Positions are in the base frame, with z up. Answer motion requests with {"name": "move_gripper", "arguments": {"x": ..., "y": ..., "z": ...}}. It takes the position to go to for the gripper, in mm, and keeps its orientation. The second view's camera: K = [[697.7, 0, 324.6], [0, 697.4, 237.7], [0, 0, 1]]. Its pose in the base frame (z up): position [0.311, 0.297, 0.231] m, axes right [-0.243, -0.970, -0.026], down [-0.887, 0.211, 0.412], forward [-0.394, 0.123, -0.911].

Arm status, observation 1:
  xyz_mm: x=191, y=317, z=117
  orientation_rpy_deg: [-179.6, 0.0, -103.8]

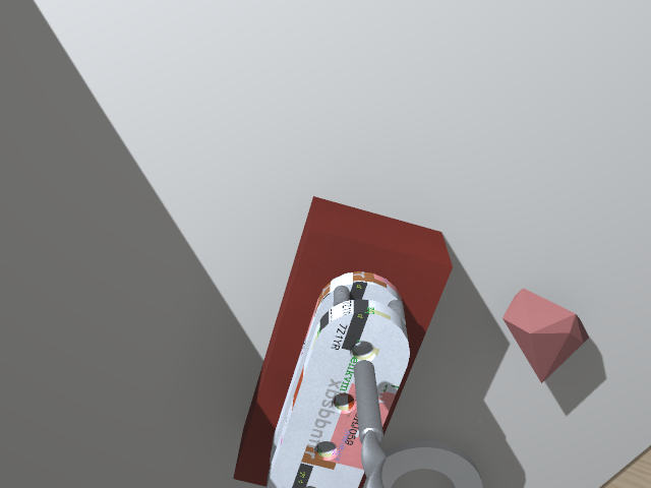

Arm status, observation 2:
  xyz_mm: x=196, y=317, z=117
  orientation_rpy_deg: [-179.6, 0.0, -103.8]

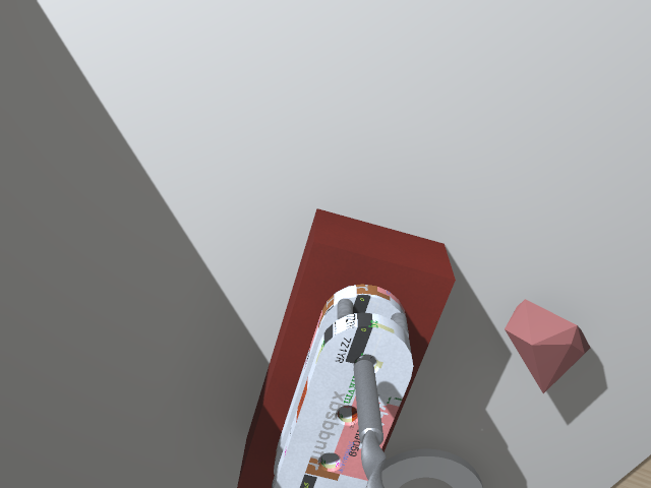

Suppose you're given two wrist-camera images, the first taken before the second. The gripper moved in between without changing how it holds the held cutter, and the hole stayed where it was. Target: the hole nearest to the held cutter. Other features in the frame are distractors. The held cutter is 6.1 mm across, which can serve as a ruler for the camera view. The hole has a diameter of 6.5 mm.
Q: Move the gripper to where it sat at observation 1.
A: {"name": "move_gripper", "arguments": {"x": 191, "y": 317, "z": 117}}
